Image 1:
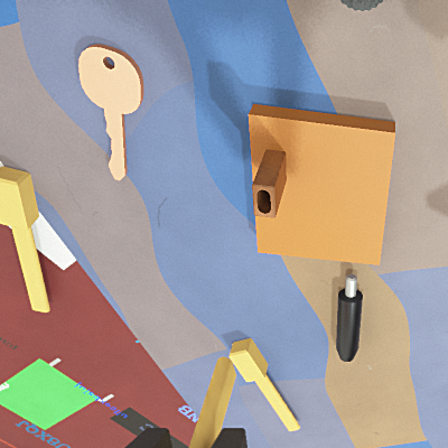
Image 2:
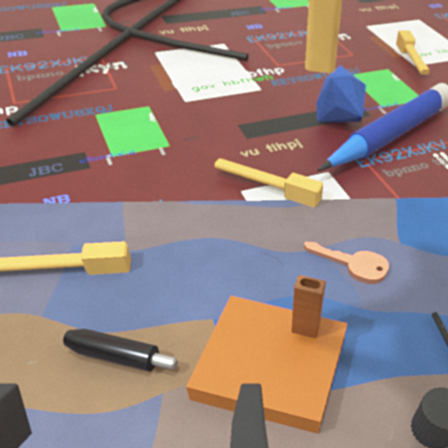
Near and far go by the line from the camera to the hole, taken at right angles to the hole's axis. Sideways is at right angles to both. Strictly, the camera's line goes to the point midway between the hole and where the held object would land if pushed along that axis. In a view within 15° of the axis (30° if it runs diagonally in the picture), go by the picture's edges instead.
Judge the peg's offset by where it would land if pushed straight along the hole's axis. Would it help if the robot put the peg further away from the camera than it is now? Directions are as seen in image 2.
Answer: Yes
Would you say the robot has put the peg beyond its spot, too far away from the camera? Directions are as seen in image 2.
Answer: No
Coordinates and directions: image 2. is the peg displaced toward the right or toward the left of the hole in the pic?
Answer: toward the left
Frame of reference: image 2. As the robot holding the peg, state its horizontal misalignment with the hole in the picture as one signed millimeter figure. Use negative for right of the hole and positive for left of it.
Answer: +3 mm
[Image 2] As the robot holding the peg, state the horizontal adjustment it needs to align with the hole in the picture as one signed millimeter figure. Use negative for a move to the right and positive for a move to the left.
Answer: -3 mm
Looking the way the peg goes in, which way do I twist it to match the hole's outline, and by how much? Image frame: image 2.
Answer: Clockwise, 7°
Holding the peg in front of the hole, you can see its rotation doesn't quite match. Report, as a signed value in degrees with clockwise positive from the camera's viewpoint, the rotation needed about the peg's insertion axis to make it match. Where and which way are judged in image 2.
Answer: +7 degrees
